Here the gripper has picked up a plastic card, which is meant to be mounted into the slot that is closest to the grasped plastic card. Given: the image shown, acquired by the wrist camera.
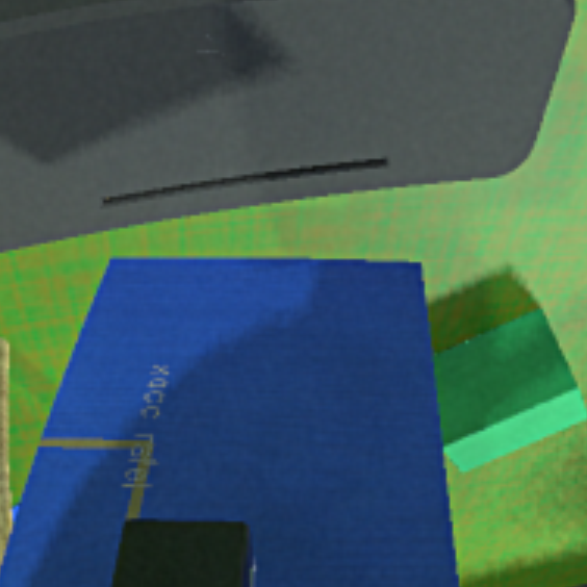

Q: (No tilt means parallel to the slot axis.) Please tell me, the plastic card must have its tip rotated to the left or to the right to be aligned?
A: To the left.
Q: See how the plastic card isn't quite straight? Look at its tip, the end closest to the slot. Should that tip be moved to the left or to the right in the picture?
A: Left
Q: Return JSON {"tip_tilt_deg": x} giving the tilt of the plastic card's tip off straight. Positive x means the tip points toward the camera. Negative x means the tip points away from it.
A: {"tip_tilt_deg": -16.8}
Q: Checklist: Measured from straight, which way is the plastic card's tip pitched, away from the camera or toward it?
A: The tip is pitched 16.8° away from the camera.
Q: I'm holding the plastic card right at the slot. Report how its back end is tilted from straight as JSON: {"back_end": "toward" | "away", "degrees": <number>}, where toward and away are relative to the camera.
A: {"back_end": "toward", "degrees": 16.8}
